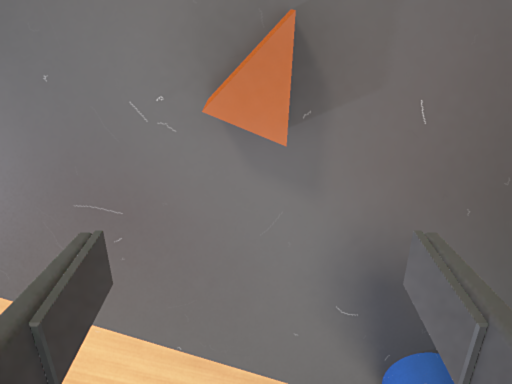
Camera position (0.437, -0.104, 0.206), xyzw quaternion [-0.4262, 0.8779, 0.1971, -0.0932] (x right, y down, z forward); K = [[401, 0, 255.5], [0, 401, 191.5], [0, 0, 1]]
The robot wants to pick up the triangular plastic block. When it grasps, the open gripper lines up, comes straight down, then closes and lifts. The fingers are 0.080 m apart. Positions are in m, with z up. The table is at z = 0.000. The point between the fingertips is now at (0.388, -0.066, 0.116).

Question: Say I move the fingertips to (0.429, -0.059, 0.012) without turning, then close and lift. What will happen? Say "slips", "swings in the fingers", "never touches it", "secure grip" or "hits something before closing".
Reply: hits something before closing
